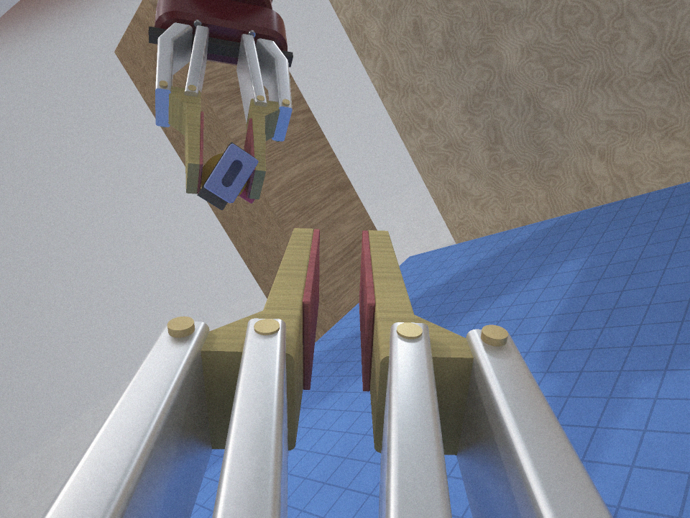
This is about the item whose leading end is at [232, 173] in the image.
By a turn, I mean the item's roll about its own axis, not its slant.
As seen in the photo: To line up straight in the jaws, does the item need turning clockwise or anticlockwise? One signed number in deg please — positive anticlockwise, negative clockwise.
28.0
